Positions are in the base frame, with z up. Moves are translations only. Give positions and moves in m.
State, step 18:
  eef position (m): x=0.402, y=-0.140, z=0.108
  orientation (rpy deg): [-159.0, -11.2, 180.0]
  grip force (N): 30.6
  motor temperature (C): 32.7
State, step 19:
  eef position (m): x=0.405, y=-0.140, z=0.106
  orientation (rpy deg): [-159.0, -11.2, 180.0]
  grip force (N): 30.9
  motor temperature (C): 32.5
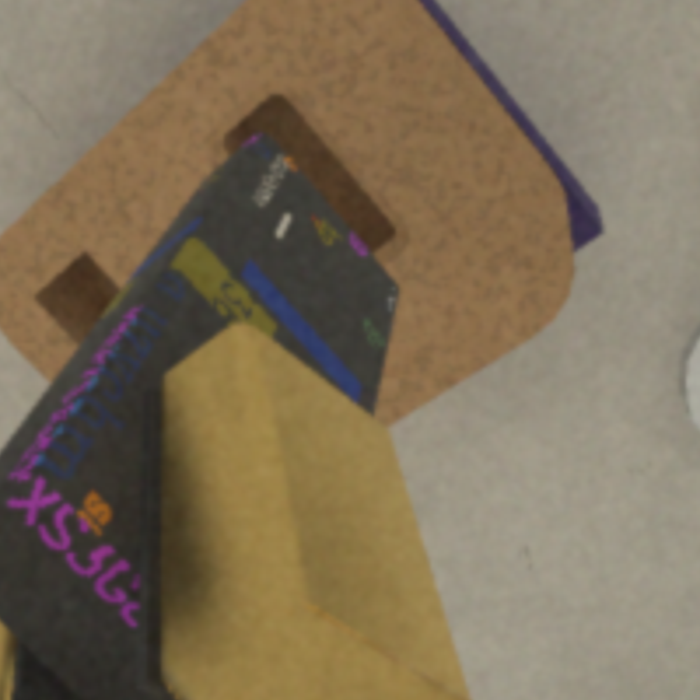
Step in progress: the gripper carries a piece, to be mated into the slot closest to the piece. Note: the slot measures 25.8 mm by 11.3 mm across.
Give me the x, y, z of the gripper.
x=0.405, y=-0.140, z=0.106
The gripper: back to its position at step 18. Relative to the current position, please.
x=-0.003, y=0.000, z=0.002
